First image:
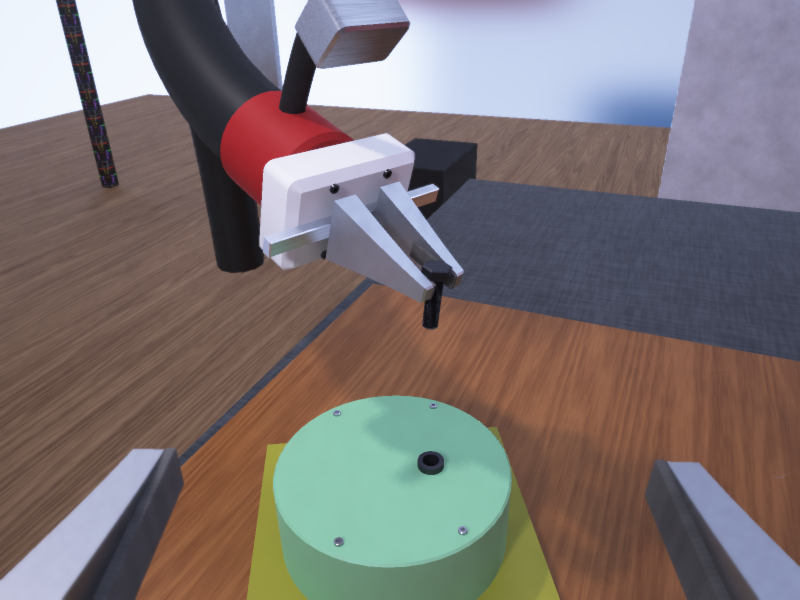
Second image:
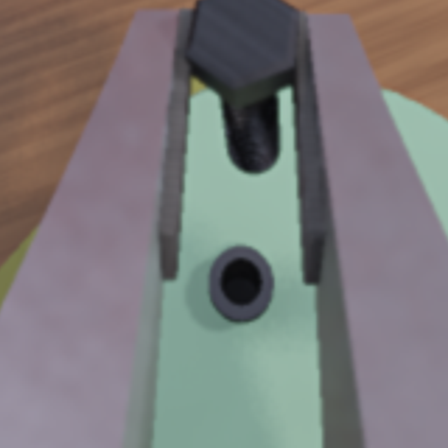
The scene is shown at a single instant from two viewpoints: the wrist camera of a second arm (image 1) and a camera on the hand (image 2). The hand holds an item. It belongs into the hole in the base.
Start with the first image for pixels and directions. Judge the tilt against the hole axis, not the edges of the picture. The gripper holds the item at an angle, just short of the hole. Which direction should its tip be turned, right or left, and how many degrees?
Right, 6 degrees

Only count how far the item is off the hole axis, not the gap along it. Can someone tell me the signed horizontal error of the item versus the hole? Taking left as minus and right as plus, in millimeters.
-1.0 mm
